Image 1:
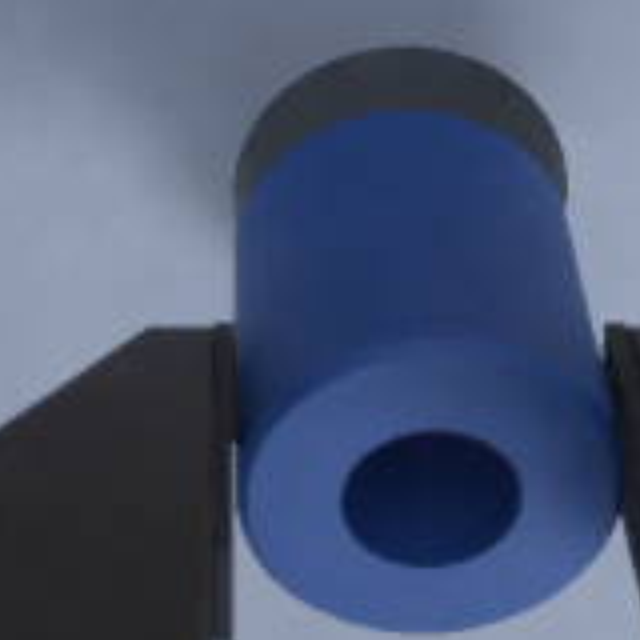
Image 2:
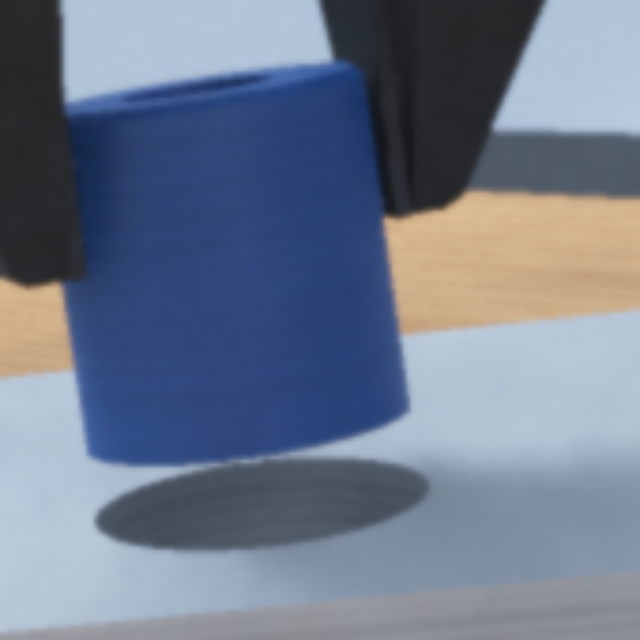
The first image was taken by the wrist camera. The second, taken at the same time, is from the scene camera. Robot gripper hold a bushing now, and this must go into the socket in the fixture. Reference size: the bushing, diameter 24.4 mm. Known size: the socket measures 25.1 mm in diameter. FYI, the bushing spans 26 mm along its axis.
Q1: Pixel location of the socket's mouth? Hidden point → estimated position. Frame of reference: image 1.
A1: (400, 194)

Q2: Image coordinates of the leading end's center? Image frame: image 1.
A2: (400, 251)

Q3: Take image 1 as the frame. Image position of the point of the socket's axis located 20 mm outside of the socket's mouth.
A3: (420, 353)

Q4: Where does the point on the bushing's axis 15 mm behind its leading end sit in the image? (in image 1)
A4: (417, 386)

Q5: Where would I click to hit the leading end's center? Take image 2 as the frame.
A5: (247, 427)

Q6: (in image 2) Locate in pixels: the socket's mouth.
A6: (260, 501)

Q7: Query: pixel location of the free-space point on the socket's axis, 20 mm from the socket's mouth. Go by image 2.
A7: (229, 240)

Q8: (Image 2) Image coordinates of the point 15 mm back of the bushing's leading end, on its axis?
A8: (218, 231)

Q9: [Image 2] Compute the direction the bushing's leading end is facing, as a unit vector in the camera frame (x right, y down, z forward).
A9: [0.16, 0.98, 0.12]

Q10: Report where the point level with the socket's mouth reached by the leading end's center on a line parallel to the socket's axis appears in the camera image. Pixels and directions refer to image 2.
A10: (256, 497)

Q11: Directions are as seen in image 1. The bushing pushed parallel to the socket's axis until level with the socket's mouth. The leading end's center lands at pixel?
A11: (396, 212)

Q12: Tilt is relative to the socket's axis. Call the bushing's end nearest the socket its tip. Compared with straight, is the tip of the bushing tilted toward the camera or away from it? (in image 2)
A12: The tip is tilted 3° toward the camera.

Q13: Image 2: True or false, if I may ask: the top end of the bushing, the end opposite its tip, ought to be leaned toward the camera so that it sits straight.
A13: True

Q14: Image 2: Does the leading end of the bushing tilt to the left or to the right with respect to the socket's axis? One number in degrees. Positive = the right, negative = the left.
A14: 2

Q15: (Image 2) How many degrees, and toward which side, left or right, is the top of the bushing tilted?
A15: 2 degrees, left

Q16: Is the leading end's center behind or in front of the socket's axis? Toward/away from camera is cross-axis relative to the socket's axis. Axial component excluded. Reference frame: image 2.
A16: behind

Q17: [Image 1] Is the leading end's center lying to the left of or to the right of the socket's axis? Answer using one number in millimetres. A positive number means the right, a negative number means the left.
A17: -0.5

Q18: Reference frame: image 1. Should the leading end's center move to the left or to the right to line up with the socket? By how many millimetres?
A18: 0.5 mm right

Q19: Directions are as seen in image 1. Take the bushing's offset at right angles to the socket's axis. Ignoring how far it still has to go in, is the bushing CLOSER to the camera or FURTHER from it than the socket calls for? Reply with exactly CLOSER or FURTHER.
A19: FURTHER

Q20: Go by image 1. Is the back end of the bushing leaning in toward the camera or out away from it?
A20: away

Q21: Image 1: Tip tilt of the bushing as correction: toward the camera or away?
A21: As correction, the tip should be tilted 3° away from the camera.
